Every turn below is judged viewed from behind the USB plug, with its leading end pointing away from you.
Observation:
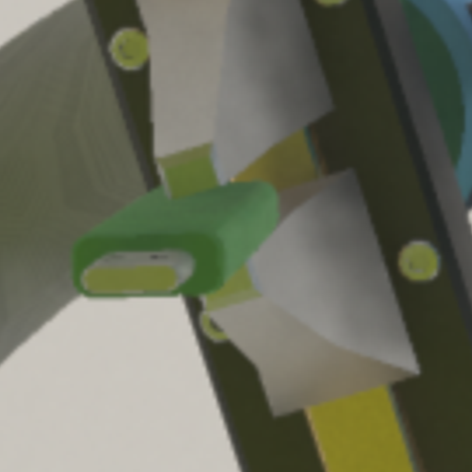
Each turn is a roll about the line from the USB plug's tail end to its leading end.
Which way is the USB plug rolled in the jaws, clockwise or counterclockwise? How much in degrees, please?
counterclockwise, 15°

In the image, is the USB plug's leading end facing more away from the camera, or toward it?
toward
